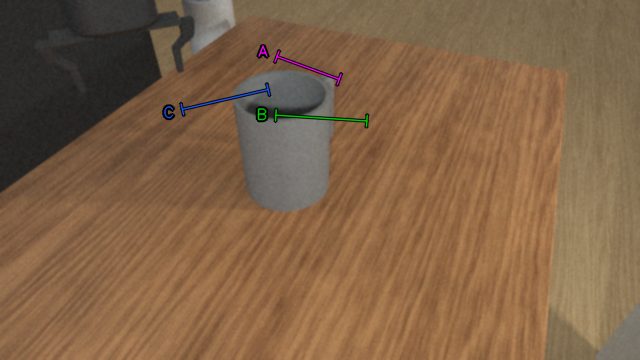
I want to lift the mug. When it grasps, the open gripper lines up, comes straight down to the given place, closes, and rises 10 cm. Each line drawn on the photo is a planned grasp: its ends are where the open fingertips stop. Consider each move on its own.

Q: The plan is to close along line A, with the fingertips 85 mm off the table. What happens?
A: The fingers miss it, and close on air.

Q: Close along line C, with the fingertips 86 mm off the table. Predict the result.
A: A finger hits the mug on the way in.
